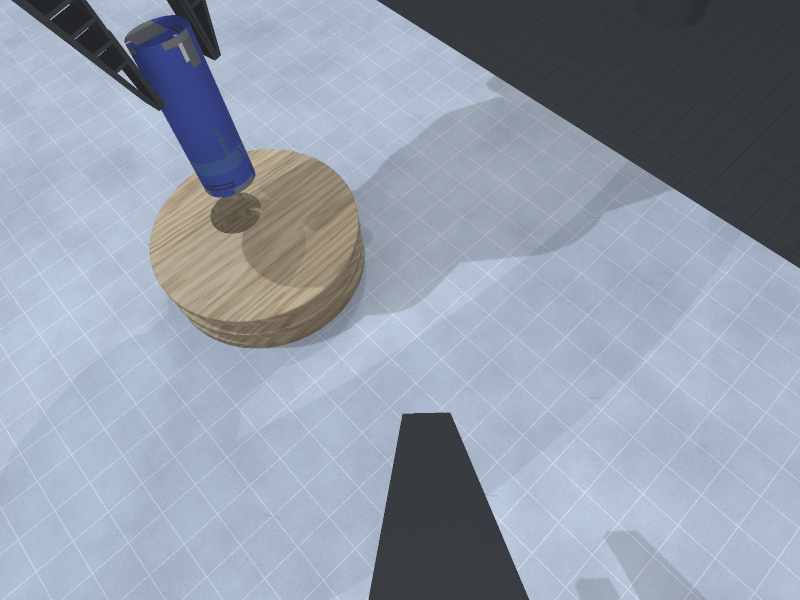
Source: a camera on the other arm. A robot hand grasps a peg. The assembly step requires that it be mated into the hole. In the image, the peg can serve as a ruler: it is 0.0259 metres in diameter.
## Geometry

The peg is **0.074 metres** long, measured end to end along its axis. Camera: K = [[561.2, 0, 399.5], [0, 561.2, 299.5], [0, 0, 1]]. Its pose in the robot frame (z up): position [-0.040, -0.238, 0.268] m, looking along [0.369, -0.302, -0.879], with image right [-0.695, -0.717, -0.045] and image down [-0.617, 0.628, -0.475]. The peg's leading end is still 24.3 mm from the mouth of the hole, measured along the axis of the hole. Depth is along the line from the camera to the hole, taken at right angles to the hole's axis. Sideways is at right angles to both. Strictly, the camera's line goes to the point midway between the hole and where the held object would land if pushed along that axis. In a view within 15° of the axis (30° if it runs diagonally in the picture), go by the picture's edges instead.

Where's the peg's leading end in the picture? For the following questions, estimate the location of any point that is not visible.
[230, 179]
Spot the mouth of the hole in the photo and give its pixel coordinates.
[235, 212]
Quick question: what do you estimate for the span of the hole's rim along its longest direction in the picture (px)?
52 px
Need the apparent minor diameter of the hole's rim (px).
40 px
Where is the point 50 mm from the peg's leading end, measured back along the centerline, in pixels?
[184, 87]
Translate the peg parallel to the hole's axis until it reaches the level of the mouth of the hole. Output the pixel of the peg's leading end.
[244, 210]
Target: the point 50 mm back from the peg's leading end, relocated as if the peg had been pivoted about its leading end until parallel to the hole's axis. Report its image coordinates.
[192, 99]
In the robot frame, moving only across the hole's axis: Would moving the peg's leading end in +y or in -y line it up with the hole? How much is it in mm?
+y, 4 mm
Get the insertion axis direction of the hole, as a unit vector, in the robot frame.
[0.00, 0.00, -1.00]
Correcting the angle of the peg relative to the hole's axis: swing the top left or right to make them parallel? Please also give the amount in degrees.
right, 1°
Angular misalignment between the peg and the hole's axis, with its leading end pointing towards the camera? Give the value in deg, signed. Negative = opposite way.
12
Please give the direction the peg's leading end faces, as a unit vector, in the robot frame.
[-0.21, 0.05, -0.98]
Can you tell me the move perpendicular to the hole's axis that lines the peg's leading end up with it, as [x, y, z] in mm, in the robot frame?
[1.9, 4.0, 0.0]
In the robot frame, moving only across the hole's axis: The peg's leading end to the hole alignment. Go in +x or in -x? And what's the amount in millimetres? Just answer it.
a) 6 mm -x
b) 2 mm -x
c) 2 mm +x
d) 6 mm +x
c
